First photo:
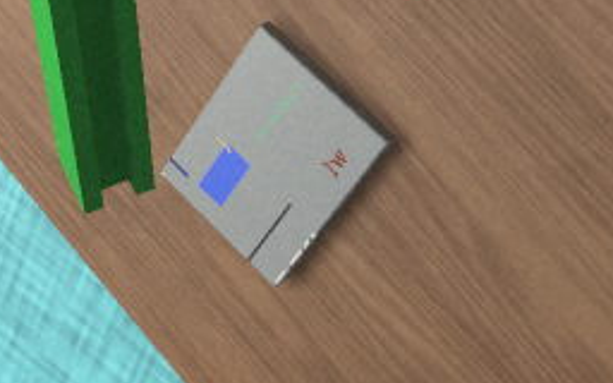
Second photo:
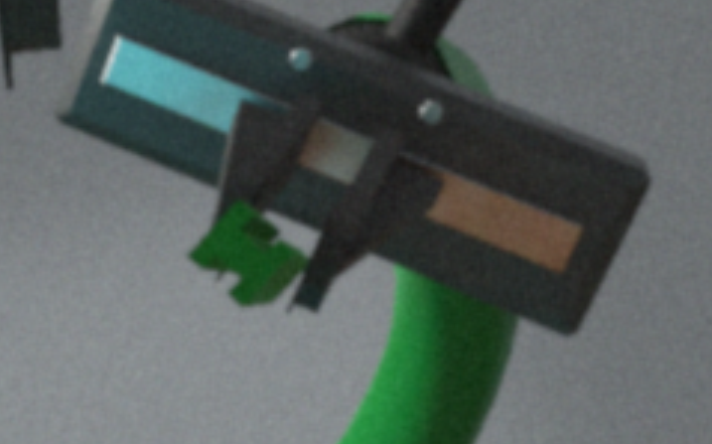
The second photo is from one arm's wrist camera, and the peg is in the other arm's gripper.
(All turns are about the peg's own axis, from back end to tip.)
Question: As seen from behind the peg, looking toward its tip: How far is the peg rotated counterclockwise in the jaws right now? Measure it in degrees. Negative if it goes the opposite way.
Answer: 20
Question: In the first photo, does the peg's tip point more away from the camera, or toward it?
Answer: Away
